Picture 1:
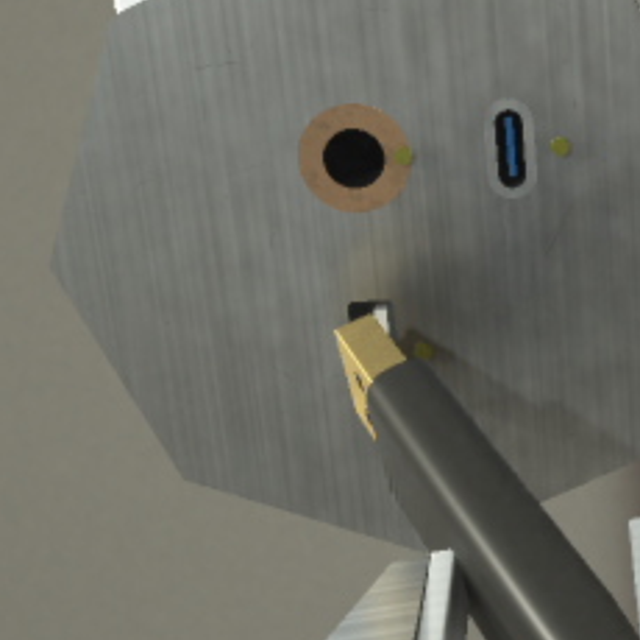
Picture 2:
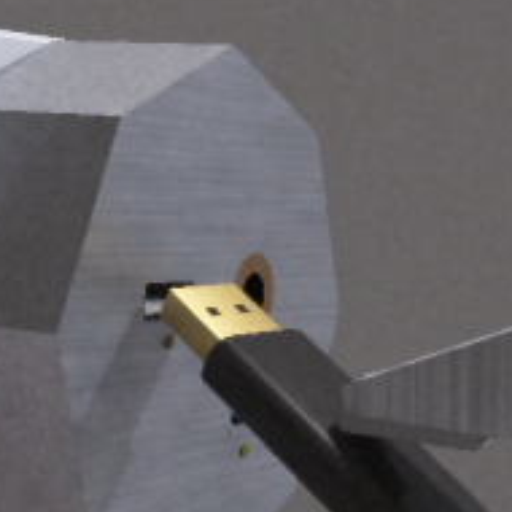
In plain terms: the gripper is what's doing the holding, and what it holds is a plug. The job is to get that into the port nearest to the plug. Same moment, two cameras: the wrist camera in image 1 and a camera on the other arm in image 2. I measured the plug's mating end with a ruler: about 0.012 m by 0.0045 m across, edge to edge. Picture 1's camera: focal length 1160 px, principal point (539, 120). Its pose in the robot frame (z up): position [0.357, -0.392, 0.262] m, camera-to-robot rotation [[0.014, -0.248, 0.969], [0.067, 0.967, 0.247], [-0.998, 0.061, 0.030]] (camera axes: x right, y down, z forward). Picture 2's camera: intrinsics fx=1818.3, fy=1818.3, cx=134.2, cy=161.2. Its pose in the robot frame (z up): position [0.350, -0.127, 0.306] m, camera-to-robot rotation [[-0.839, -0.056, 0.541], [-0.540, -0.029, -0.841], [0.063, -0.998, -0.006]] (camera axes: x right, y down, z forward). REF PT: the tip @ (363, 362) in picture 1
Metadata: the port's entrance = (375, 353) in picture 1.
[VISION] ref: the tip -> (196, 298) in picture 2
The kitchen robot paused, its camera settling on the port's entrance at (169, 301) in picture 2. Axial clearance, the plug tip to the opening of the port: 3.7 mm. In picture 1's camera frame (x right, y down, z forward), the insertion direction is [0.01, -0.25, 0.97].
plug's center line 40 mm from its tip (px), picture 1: (546, 622)
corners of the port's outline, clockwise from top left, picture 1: (346, 302), (392, 299), (403, 402), (358, 405)
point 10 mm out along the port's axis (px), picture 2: (234, 308)
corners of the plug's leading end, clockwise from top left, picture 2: (169, 287), (234, 282), (222, 309), (156, 315)
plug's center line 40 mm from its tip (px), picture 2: (393, 495)
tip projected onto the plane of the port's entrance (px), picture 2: (172, 296)
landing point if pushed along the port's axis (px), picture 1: (368, 347)
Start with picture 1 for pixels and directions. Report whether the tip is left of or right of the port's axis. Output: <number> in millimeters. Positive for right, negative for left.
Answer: -0.9
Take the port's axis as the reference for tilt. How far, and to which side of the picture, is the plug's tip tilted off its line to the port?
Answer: 32.5° to the left
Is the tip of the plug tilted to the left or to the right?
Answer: The tip is tilted to the left.
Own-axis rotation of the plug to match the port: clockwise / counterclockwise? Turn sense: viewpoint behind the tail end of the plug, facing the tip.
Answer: clockwise
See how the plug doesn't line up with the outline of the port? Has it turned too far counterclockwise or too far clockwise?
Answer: counterclockwise
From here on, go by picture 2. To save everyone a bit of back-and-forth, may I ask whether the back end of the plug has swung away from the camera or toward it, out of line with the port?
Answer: Toward
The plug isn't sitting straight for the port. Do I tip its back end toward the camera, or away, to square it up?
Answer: Away
